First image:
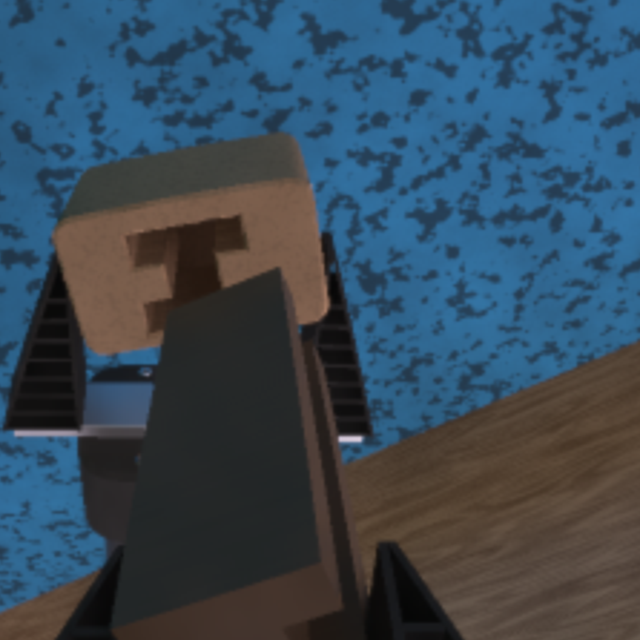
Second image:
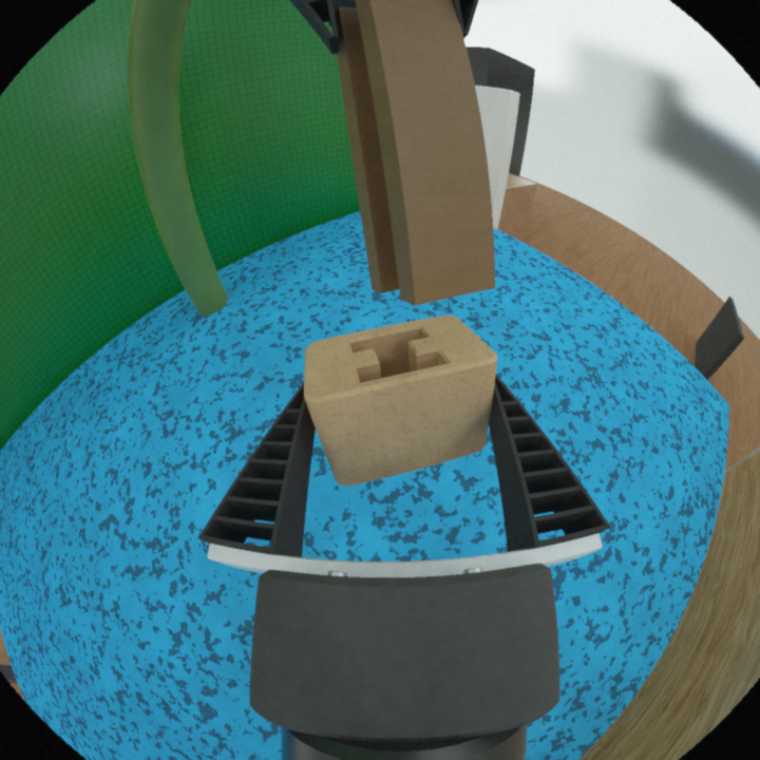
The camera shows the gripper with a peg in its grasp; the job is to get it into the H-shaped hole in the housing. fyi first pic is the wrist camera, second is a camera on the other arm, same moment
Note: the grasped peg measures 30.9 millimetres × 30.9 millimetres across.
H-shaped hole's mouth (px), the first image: (192, 277)
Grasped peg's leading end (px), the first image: (247, 339)
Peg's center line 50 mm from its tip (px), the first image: (250, 437)
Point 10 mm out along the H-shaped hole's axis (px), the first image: (191, 292)
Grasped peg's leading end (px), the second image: (430, 287)
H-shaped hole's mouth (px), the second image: (394, 350)
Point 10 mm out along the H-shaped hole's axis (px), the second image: (391, 327)
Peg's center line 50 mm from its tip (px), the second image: (414, 142)
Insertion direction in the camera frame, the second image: [0.12, 0.80, 0.58]
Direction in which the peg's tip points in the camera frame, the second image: [0.13, 0.85, 0.50]
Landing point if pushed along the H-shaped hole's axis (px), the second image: (433, 353)
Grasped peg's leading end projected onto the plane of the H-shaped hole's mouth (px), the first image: (245, 295)
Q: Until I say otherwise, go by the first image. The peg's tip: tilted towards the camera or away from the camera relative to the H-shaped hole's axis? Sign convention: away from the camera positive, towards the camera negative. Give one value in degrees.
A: 5.4
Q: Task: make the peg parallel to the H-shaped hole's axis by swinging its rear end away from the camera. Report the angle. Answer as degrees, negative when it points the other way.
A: 5.4
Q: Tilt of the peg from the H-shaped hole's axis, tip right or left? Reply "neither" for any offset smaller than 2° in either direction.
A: neither
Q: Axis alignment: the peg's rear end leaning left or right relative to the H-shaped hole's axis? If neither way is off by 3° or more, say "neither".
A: neither
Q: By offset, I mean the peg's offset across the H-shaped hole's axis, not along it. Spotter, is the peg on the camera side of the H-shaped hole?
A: No
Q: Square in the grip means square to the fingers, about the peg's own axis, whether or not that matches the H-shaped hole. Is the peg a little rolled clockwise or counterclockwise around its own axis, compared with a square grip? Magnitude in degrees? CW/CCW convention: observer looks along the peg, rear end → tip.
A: Counterclockwise, 21.8°
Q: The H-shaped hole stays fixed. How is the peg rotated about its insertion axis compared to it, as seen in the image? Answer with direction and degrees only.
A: counterclockwise 13.8 degrees
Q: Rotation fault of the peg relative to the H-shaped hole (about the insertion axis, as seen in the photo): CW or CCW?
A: CCW
